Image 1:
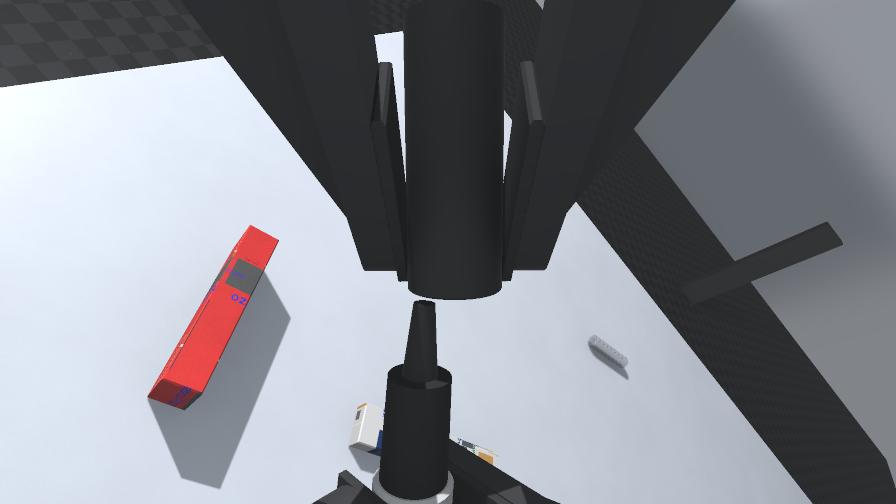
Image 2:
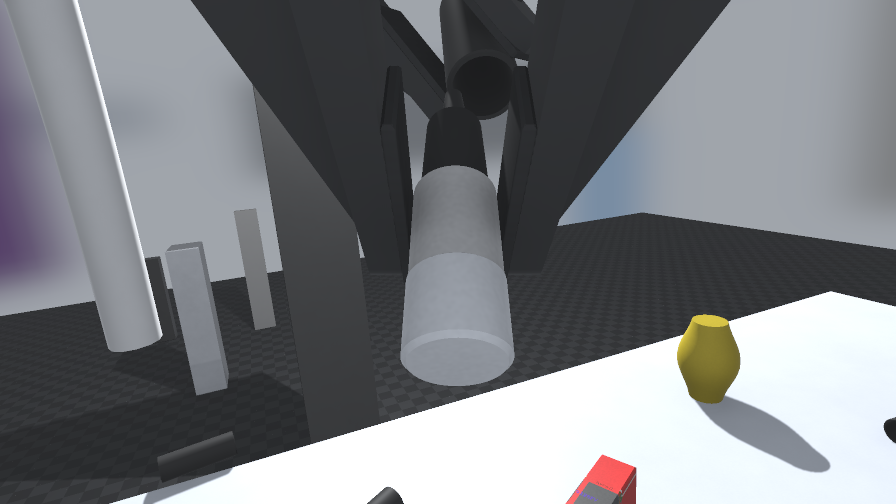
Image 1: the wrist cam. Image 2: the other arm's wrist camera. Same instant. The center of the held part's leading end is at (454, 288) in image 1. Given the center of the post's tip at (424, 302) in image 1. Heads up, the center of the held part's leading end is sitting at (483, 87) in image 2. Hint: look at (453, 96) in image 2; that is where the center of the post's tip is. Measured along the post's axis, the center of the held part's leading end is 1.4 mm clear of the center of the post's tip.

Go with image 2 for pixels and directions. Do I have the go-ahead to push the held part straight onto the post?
No. Tilt the held part's back end 3 deg right and 3 deg closer to the camera, pivoting on its leading end. Shift the held part 5.5 mm left. Then slide it straight on.

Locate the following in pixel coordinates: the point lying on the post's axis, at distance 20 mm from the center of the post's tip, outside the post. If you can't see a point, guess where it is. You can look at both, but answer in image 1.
(433, 155)

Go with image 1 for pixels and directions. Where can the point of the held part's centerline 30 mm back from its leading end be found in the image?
(454, 72)

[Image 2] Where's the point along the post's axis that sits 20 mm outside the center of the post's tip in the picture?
(452, 44)

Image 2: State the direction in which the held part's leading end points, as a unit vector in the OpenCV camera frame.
[0.05, 0.72, -0.69]

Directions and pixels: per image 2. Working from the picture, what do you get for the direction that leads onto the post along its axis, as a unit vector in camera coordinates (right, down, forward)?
[0.00, 0.76, -0.65]

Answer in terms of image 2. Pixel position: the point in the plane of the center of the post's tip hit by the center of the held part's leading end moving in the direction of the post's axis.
(484, 91)

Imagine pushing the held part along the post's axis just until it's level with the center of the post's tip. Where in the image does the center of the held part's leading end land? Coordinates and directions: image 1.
(454, 298)
